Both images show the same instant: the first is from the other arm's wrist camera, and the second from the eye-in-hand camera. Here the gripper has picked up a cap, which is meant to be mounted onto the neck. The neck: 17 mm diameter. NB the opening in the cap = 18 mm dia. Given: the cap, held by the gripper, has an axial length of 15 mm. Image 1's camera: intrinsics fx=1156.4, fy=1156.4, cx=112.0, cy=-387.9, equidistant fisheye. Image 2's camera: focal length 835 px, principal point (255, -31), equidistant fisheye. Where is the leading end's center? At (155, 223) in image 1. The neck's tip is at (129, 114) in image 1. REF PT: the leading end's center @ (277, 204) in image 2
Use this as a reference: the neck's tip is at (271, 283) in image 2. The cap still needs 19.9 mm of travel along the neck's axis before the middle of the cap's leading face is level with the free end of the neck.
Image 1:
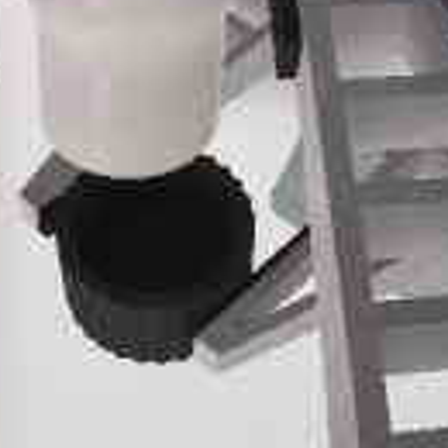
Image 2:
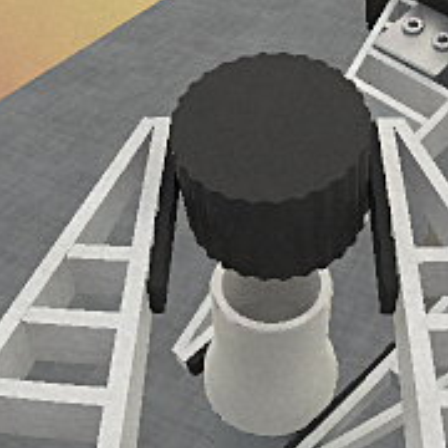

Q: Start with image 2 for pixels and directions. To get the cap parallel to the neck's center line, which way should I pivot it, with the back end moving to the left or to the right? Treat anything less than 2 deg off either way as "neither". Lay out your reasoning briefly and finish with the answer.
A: Leading end at (277, 204)
10 mm back along its center line: (272, 151)
If it were straight, that would be at (278, 143)
The difference has a component of 5.8 px to the left
At about 8.92 px/mm, that's 5.8 / 8.92 = 0.7 mm
Its back end leans asin(0.7 / 10) = 4° that way, so its leading end points to the right
Answer: Right

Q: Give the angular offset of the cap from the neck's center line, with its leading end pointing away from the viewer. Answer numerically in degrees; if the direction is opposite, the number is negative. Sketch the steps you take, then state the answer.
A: If it were straight, the cap would be seen about 43° from end-on
It's seen about 36° from end-on
Its back end leans 43 - 36 = 7° toward the viewer, so its leading end points away from the viewer
Answer: 7

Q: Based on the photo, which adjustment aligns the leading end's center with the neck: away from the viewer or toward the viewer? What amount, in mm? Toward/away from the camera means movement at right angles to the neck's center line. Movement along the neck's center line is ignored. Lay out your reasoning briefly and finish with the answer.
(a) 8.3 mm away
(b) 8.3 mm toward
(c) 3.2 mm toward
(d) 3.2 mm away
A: Image 2: leading end at (277, 204), neck at (271, 283)
Image 1: leading end at (155, 223), neck at (129, 114)
Let g be the gap along the axis, d the offset away from image 2's camera, and s the offset to the right in image 2
s ≈ 0.7 mm
In image 2 it looks 9.6 mm out along the axis: 0.61 g + 0.79 d = 9.6
In image 1 it looks 2.8 mm across the axis (right is positive): -0.71 d + 0.71 s = 2.8
Solving: g = 19.9 mm, d = -3.2 mm
Answer: d
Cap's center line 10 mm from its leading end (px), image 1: (156, 264)
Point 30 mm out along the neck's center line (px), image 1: (128, 286)
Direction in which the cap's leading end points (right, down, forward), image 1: [-0.05, -0.87, -0.49]
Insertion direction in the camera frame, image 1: [-0.01, -0.93, -0.38]
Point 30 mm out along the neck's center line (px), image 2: (272, 124)
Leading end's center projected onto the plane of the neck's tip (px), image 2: (276, 301)
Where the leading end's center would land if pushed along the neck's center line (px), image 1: (158, 101)

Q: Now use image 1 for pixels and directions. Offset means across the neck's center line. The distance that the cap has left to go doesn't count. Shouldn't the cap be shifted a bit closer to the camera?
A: Yes
